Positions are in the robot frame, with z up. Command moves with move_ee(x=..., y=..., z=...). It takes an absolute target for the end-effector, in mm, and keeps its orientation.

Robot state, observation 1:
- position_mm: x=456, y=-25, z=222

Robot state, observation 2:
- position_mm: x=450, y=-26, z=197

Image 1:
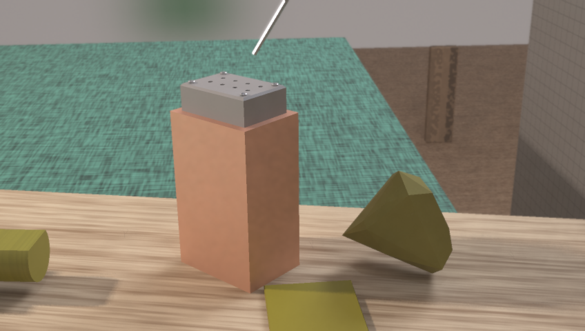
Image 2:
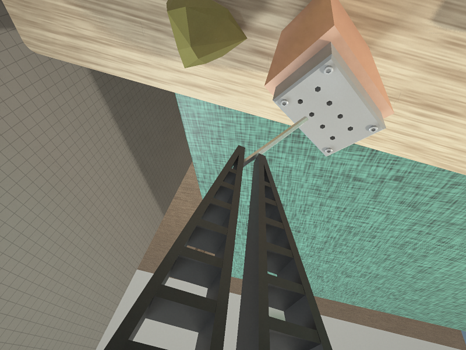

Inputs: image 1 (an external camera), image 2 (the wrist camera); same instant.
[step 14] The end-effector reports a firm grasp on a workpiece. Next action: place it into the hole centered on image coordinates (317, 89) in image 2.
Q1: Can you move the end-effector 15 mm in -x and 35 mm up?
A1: move_ee(x=435, y=-26, z=232)
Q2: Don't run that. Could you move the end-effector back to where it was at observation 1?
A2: move_ee(x=456, y=-25, z=222)
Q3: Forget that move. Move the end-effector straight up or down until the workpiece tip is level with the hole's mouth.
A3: move_ee(x=450, y=-26, z=174)
